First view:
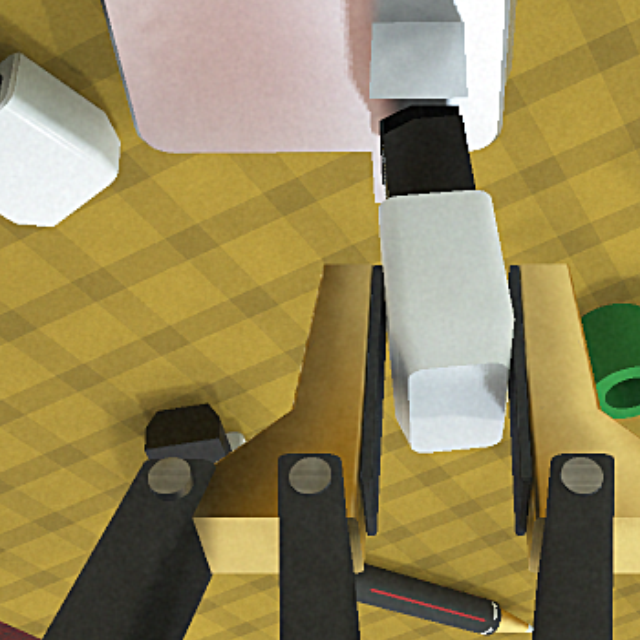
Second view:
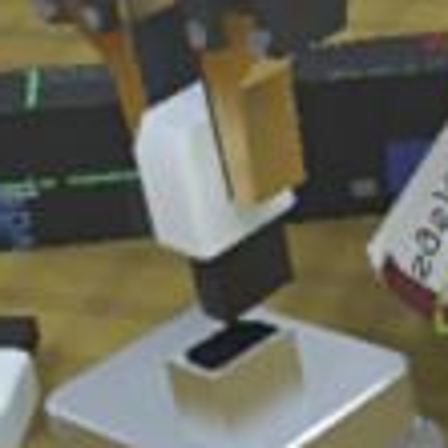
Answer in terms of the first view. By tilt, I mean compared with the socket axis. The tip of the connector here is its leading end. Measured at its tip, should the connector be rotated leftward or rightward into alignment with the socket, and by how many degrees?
Rightward, 5.4°

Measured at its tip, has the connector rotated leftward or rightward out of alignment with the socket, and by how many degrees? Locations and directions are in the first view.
Leftward, 5.4°

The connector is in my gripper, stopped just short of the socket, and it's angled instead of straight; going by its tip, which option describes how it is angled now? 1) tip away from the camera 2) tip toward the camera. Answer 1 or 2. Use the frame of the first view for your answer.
2

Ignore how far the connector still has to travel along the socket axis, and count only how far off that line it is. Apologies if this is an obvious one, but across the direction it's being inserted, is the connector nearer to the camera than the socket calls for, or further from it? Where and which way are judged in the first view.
nearer
